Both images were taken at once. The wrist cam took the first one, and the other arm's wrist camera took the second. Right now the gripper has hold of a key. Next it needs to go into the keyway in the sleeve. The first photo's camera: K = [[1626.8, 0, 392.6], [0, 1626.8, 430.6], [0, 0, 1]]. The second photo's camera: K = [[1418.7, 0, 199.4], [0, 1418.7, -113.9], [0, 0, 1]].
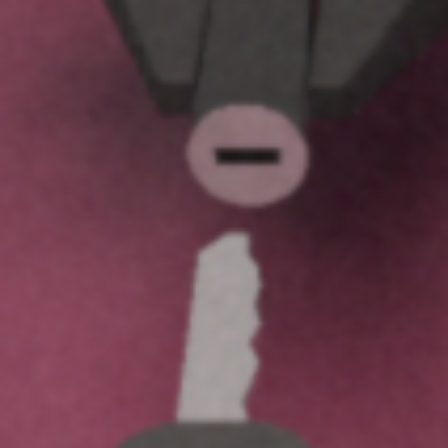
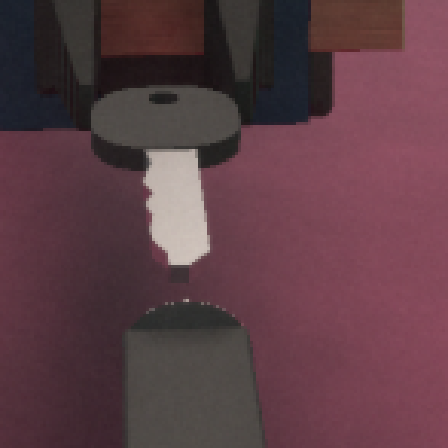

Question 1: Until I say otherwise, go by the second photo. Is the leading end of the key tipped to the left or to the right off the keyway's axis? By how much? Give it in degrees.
0°
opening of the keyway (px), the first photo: (247, 156)
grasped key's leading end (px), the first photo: (236, 243)
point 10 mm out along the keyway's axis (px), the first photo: (241, 209)
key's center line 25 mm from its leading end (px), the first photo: (219, 409)
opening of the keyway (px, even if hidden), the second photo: (185, 361)
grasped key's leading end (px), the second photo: (179, 274)
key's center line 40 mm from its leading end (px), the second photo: (164, 120)
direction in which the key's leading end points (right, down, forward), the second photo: [0.06, 0.25, -0.97]
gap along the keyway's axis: 16.0 mm
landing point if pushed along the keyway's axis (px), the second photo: (186, 361)
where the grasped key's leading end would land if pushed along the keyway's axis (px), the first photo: (247, 156)
